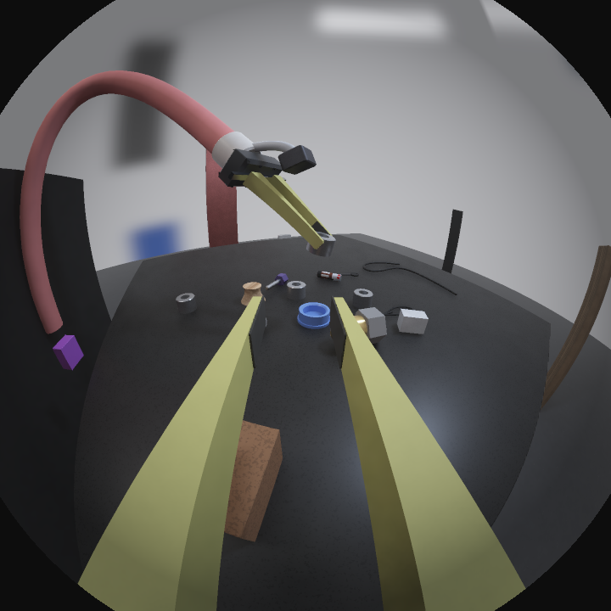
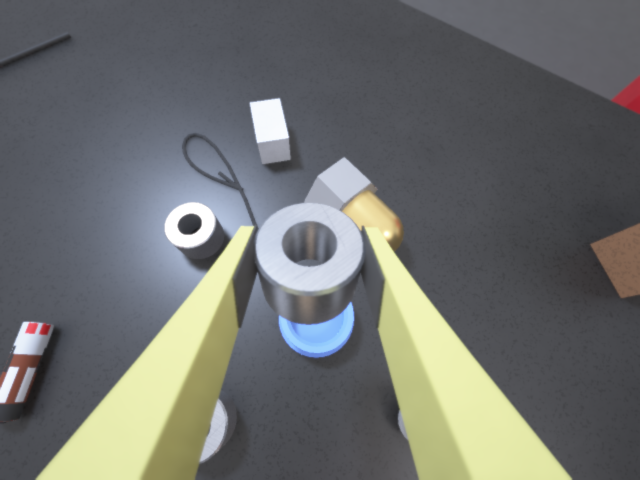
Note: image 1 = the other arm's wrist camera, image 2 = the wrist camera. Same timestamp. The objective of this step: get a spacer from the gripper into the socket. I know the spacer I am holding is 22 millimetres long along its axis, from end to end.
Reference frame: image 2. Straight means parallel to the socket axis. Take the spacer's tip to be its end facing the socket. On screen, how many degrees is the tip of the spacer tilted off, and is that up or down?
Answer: 13°, down
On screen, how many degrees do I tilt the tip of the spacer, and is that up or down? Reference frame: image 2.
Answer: 13°, up
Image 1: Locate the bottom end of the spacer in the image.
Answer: (318, 251)
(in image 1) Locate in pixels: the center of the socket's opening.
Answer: (314, 309)
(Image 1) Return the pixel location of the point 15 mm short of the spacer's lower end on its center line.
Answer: (321, 240)
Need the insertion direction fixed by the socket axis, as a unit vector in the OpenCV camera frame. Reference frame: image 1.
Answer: [-0.03, 0.89, 0.46]
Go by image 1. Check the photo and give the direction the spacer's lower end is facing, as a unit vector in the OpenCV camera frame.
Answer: [-0.24, 0.81, 0.53]
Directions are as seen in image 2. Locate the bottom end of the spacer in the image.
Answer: (309, 279)
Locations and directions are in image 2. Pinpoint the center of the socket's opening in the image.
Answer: (317, 313)
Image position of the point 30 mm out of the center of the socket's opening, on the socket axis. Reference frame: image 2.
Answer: (318, 304)
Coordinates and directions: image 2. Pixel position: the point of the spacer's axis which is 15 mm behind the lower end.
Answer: (309, 255)
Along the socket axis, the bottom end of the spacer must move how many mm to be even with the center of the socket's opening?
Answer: 80.5 mm
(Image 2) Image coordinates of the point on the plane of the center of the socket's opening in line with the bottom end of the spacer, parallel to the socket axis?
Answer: (308, 314)
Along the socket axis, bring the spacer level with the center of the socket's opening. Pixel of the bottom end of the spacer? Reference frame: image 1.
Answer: (315, 307)
